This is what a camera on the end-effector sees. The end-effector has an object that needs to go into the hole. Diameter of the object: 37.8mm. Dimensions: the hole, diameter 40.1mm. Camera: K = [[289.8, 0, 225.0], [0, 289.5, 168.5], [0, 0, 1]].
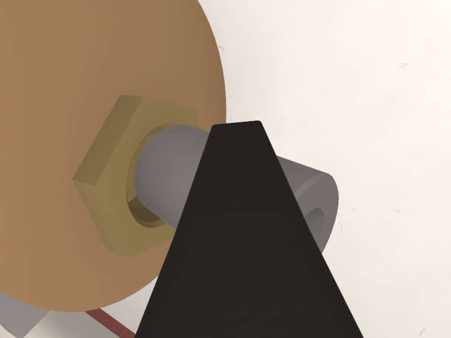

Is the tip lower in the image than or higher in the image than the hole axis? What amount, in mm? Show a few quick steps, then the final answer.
Tip at [177, 170], hole at [165, 176]
Gap along the axis ≈ 7.0 mm
Pushed straight in, it lands at [163, 167]
Its miss has a component of 8.5 px up in the image
Scale that way ≈ 2.39 px/mm
Offset = 8.5 / 2.39 = 3.6 mm
Answer: Higher, 3.6 mm

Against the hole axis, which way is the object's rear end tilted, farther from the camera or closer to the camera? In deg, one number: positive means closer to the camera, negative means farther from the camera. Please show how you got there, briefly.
If it were straight, the object would be seen about 56° from end-on
It's seen about 42° from end-on
Its rear end leans 56 - 42 = 14° closer to the camera, so its tip points farther from the camera
Answer: 14

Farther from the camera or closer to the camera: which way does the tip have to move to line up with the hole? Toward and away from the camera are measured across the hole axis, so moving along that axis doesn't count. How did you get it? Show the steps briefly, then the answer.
Tip at [177, 170], hole at [165, 176]
Gap along the axis ≈ 7.0 mm
Pushed straight in, it lands at [163, 167]
Its miss has a component of 3.8 px closer to the camera
Scale that way ≈ 1.46 px/mm
Offset = 3.8 / 1.46 = 2.6 mm
Answer: Farther

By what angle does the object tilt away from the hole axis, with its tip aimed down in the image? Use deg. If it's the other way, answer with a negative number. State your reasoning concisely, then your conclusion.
Tip at [177, 170]
10 mm back along its center line: [192, 178]
If it were straight, that would be at [198, 174]
The difference has a component of 4.9 px down in the image
At about 2.59 px/mm, that's 4.9 / 2.59 = 1.9 mm
Its rear end leans asin(1.9 / 10) = 11° that way, so its tip points up in the image
Answer: -11

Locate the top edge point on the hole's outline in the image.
[176, 130]

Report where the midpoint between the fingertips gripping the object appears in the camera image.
[242, 186]

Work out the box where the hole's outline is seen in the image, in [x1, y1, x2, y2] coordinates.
[130, 129, 191, 222]

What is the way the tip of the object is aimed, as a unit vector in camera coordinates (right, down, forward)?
[-0.70, -0.32, 0.64]

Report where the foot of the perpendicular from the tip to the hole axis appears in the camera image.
[178, 179]

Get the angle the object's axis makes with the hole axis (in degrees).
18 degrees
